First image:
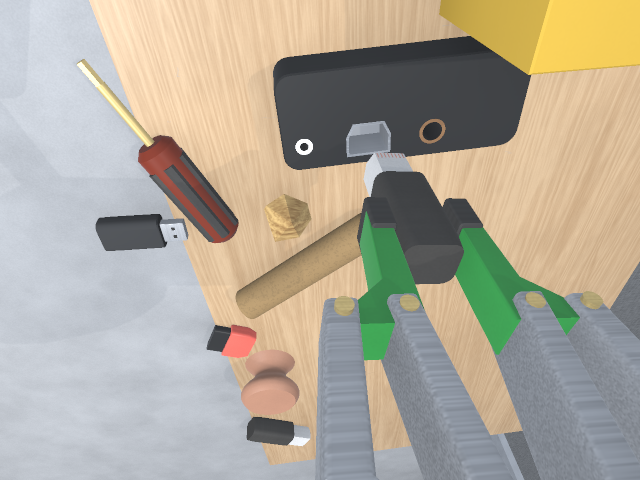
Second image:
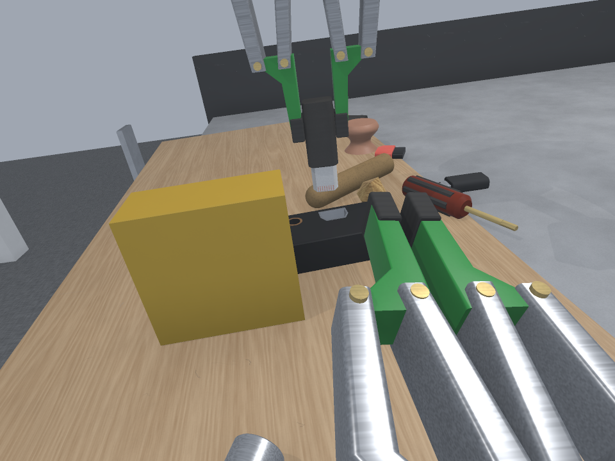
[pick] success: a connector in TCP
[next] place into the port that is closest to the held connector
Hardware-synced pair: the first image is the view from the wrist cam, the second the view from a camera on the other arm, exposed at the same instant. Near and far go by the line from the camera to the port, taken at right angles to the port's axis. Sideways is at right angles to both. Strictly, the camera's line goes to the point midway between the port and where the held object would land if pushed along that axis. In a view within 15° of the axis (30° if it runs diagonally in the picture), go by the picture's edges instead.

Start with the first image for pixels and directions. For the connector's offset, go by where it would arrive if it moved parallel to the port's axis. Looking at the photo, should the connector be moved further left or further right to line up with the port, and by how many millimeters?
Further left, 2 mm

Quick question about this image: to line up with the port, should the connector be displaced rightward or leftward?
It should be displaced leftward.

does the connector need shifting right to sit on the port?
no

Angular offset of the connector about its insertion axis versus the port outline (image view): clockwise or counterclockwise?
clockwise

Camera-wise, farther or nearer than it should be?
Farther

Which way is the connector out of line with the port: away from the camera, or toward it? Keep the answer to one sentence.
It is out of line away from the camera.
